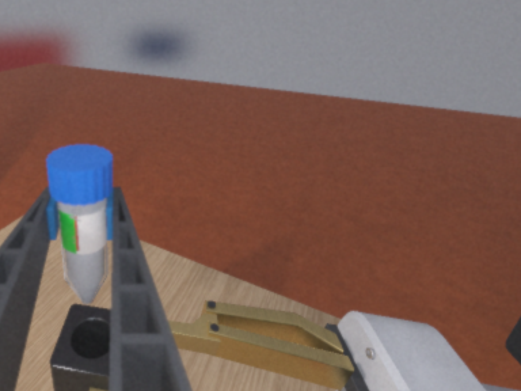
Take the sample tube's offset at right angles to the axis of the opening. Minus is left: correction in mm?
1.6 mm
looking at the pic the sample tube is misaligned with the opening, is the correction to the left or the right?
to the right
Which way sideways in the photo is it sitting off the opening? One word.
left
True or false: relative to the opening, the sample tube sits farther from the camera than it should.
True
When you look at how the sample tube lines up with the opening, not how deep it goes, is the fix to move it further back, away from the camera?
No
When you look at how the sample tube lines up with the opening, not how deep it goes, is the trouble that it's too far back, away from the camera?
Yes
